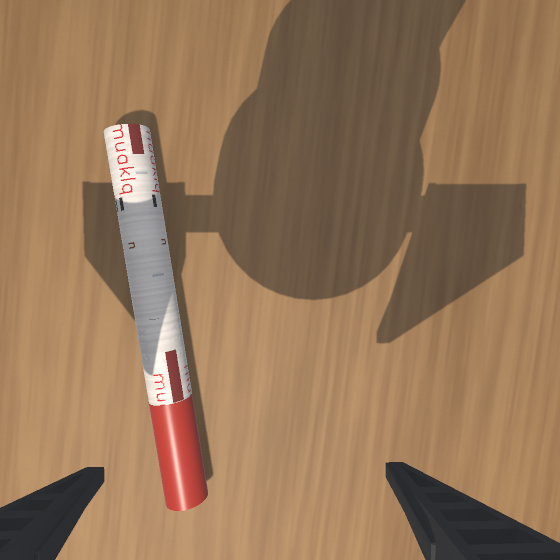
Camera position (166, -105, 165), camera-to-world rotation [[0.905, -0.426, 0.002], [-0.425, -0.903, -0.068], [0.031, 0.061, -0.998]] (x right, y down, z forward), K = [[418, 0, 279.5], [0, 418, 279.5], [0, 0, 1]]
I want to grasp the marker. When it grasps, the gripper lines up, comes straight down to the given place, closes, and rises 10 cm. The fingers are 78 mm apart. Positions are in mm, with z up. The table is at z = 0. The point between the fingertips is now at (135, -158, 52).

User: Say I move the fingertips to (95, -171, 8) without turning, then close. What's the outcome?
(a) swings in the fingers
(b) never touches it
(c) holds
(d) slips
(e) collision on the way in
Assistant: c
